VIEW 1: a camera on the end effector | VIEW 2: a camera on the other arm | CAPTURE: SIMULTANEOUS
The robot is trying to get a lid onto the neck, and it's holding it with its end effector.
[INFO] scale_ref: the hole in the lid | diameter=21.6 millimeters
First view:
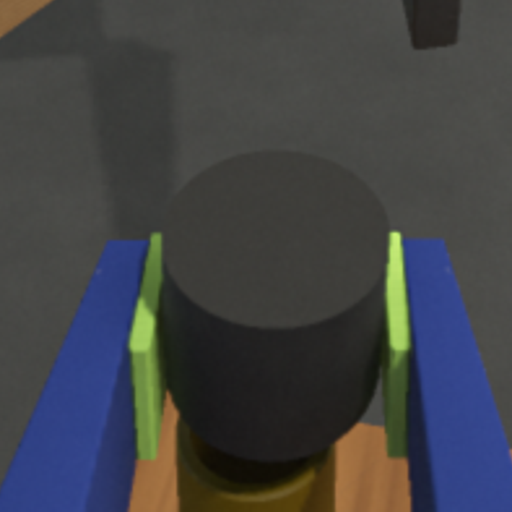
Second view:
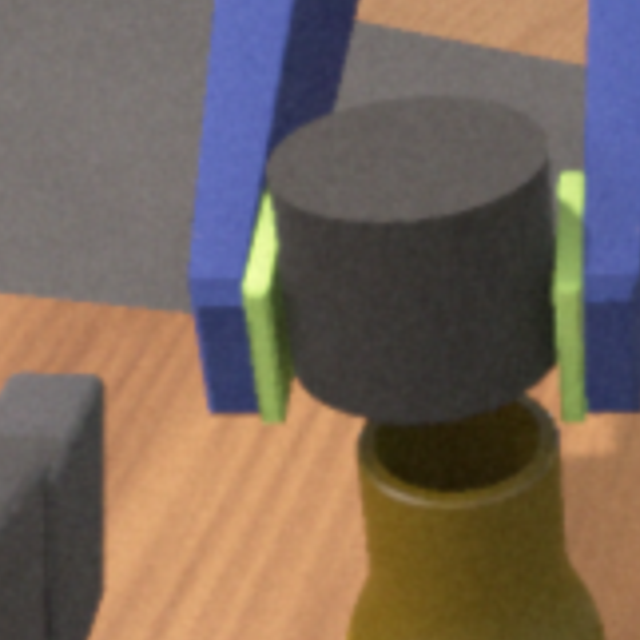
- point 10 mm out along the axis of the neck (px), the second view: (450, 357)
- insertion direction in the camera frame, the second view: [0.09, 0.83, 0.55]
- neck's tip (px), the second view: (457, 438)
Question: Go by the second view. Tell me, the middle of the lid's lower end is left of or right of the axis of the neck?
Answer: left
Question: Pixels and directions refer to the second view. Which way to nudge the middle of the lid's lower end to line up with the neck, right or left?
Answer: right
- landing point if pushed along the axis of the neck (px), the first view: (273, 425)
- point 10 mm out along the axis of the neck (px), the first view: (255, 362)
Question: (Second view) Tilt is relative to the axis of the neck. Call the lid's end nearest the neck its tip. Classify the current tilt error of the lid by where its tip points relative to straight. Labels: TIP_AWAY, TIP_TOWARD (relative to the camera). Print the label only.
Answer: TIP_TOWARD
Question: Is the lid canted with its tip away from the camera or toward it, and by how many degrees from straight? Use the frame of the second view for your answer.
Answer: Tip toward the camera, 6°
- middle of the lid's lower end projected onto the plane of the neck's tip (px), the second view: (435, 437)
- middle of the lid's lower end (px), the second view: (428, 352)
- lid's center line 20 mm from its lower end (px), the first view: (276, 238)
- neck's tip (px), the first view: (256, 424)
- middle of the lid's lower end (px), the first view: (272, 360)
